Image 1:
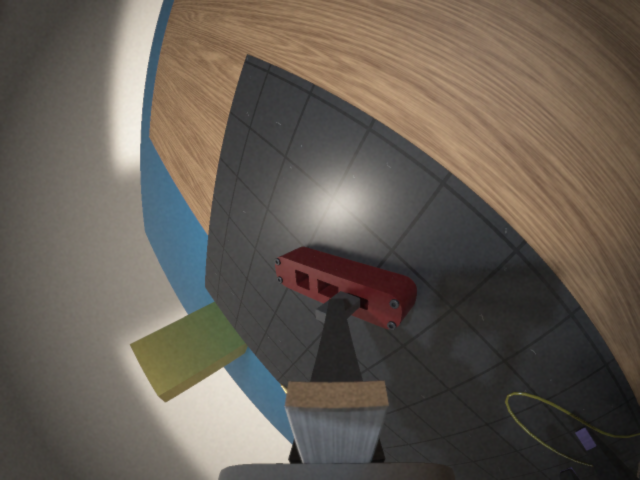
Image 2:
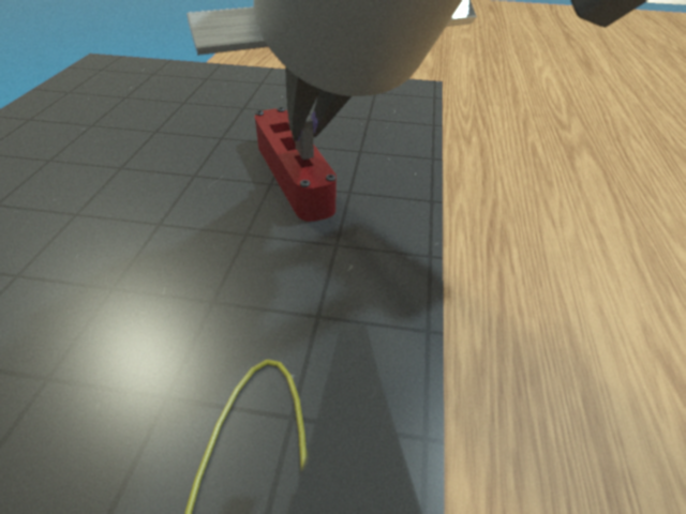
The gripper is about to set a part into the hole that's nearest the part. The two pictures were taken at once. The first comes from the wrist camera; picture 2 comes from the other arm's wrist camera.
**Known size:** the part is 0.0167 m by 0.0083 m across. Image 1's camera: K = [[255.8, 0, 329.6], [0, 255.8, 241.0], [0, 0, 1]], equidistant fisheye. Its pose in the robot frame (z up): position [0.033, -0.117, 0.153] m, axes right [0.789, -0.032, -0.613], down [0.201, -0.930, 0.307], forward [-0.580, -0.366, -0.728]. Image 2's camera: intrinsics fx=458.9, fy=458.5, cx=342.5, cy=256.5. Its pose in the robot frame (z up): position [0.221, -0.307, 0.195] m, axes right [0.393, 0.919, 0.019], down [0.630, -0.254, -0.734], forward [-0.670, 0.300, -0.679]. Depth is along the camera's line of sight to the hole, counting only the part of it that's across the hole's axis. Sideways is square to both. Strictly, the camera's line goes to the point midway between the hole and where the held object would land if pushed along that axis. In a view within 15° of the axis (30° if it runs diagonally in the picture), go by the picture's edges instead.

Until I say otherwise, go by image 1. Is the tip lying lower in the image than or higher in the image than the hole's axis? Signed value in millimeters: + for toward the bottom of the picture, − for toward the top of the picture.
-5

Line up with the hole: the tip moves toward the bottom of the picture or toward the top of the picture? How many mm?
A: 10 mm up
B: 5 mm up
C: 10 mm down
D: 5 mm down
D

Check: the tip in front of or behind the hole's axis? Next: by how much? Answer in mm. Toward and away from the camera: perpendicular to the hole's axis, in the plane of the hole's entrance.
0 mm
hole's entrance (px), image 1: (357, 301)
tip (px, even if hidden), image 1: (350, 299)
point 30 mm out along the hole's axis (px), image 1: (330, 324)
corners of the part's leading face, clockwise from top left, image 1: (340, 291), (359, 298), (359, 307), (340, 299)
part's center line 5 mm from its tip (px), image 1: (345, 302)
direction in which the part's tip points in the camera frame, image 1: [0.61, -0.31, 0.73]
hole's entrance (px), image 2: (303, 160)
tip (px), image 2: (304, 153)
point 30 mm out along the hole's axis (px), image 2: (301, 120)
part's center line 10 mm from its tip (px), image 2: (304, 139)
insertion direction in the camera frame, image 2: [-0.02, 0.73, 0.68]
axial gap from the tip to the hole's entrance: 3 mm
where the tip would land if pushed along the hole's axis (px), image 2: (305, 157)
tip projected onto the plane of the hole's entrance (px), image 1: (352, 296)
